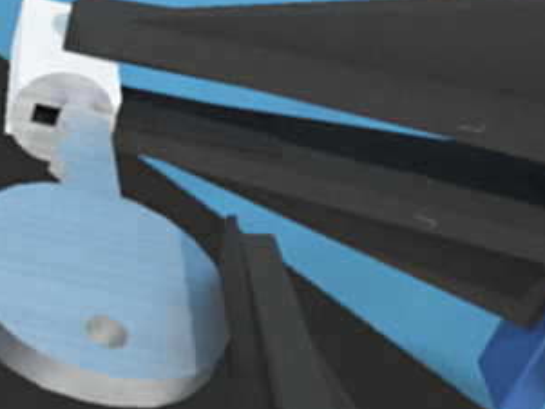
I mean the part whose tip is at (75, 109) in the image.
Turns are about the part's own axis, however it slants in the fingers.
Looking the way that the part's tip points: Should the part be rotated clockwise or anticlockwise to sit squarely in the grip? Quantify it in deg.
16° anticlockwise
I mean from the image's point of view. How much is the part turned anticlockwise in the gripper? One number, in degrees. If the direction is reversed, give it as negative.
-16
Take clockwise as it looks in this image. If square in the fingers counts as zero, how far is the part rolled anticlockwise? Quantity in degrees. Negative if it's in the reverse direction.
-16
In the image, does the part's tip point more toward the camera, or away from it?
Away
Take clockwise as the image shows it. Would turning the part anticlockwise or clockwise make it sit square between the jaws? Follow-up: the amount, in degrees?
16° anticlockwise
